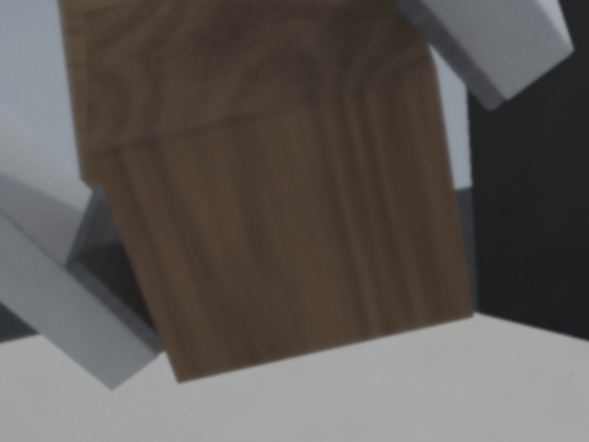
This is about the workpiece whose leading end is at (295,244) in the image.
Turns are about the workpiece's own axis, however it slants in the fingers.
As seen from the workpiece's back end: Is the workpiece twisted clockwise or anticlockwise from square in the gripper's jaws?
anticlockwise
